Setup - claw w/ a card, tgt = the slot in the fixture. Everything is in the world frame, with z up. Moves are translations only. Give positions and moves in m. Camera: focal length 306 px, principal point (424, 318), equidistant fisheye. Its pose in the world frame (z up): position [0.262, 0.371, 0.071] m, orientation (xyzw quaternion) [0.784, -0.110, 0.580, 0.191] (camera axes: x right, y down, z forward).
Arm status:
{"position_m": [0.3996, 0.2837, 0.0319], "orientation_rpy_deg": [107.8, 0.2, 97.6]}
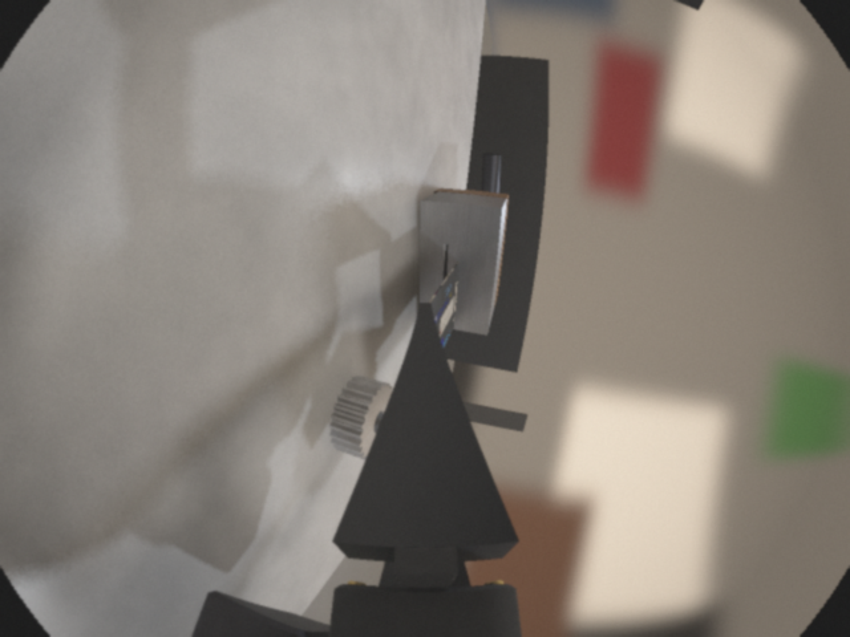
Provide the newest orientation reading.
[107.8, 0.2, 97.6]
